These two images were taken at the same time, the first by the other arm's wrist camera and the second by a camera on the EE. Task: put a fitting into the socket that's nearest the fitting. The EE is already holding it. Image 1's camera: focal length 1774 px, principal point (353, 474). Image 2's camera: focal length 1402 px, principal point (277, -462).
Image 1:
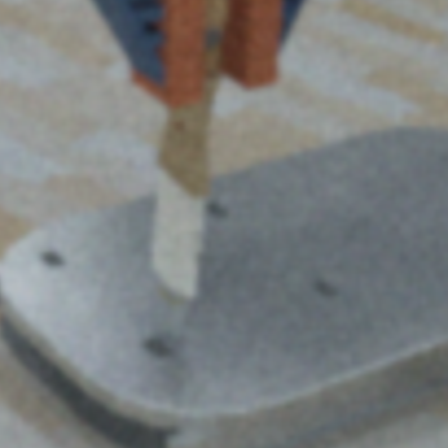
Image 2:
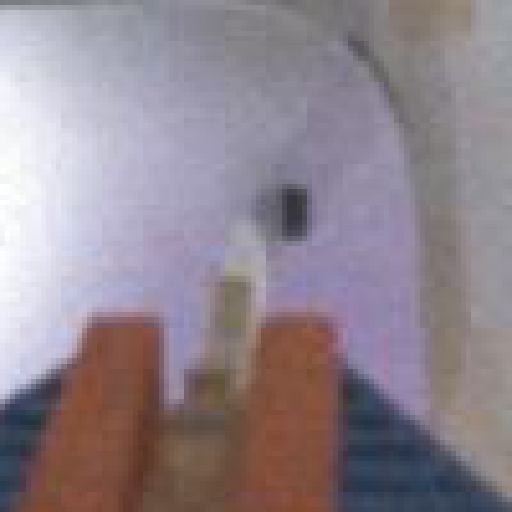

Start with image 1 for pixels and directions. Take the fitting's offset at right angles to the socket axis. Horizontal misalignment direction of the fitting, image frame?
right
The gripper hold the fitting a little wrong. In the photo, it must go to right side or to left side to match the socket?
Left side
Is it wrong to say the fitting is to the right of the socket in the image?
No
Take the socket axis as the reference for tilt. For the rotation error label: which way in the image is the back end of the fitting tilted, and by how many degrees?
Right, 3°
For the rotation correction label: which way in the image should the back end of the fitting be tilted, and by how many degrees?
Left, 3°
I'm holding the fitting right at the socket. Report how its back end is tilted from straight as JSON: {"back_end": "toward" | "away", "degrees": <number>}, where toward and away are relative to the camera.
{"back_end": "toward", "degrees": 5}
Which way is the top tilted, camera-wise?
Toward the camera.
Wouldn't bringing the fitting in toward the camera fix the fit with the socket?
Yes
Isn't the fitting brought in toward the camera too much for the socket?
No
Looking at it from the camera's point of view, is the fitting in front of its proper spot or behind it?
behind
